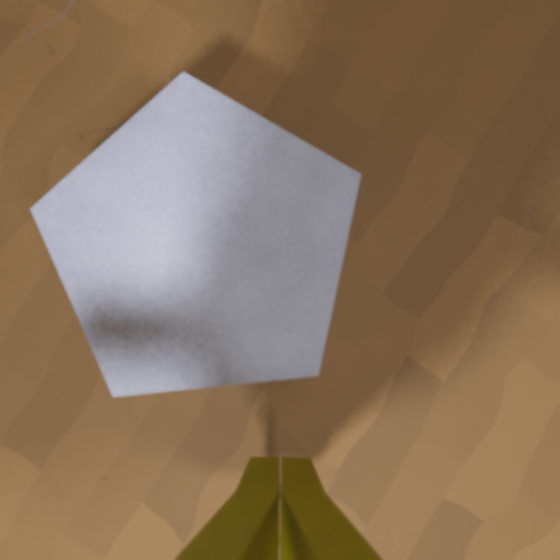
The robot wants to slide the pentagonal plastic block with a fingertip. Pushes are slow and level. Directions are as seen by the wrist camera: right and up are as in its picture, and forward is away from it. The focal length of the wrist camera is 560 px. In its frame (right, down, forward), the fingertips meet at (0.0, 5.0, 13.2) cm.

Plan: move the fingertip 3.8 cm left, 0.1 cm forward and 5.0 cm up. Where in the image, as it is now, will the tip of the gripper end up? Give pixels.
(120, 279)

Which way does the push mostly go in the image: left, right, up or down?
up

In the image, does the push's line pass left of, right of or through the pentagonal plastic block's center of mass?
Left of it

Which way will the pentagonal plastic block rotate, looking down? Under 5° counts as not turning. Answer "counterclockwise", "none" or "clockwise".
clockwise

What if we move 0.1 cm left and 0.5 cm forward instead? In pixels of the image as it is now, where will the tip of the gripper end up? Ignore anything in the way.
(274, 484)
